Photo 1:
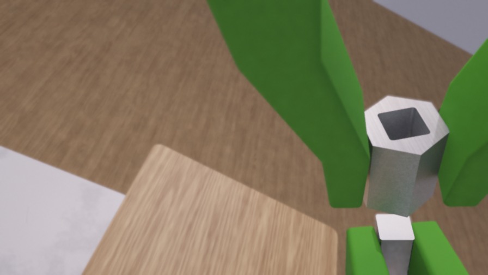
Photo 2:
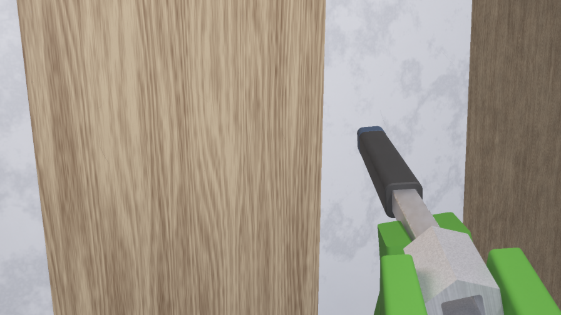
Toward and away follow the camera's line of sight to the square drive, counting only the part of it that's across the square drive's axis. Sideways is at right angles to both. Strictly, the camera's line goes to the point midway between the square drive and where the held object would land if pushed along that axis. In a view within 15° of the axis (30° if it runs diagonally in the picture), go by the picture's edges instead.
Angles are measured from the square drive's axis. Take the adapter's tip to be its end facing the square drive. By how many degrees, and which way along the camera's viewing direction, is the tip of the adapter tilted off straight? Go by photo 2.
6° toward the camera

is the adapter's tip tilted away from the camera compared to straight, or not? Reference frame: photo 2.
no

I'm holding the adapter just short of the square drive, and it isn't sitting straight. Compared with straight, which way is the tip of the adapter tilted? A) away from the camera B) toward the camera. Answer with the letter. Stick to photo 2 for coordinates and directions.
B

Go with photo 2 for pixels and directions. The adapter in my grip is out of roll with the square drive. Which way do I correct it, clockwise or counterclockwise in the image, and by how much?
Clockwise, by 12°.

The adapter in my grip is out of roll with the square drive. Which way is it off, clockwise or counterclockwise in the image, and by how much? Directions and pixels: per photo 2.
Counterclockwise, by 12°.

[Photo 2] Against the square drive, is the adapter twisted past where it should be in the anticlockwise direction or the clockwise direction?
anticlockwise

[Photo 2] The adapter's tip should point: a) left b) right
a

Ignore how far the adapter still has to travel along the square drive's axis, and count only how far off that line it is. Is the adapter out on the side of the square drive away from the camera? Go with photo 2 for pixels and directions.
No

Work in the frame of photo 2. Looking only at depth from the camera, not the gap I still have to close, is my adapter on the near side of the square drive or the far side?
It's on the near side.

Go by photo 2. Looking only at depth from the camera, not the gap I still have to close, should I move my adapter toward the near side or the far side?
Toward the far side.
